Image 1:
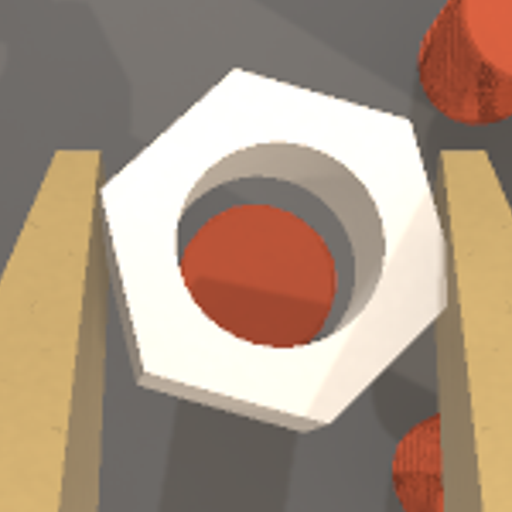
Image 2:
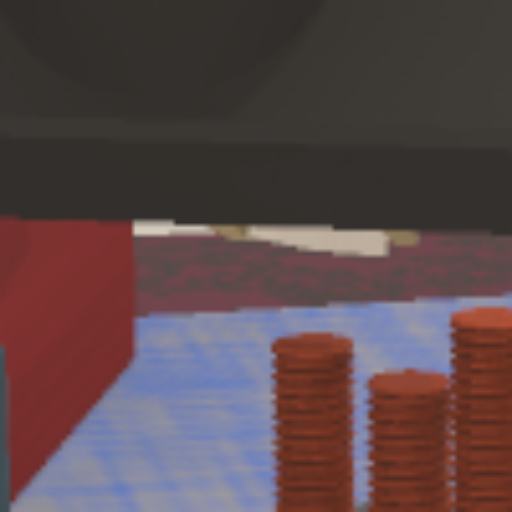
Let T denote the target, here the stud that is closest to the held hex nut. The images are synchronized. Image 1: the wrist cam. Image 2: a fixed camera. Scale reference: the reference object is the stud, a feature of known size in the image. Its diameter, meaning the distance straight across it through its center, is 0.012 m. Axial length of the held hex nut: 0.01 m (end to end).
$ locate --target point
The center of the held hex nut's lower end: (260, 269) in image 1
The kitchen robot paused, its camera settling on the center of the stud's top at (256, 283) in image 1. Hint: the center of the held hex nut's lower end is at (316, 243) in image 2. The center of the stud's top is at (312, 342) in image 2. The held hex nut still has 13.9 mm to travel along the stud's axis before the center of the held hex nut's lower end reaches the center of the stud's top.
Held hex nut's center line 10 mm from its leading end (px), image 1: (280, 244)
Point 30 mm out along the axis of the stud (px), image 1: (251, 290)
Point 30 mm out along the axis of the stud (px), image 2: (310, 132)
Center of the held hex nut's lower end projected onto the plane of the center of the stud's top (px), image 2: (317, 340)
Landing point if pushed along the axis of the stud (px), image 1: (261, 268)
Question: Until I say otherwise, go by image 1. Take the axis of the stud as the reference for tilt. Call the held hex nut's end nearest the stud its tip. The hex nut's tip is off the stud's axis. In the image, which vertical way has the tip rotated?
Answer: Down
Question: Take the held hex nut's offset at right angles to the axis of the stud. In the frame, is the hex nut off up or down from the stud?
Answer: up
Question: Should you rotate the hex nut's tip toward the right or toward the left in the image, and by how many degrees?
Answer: Toward the right, 7°
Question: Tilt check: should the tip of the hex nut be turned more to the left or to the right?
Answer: right
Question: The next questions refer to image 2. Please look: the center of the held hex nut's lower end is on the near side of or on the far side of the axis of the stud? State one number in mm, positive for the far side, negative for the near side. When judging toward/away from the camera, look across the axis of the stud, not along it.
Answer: 1
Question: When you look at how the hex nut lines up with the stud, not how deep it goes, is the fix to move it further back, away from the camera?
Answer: No
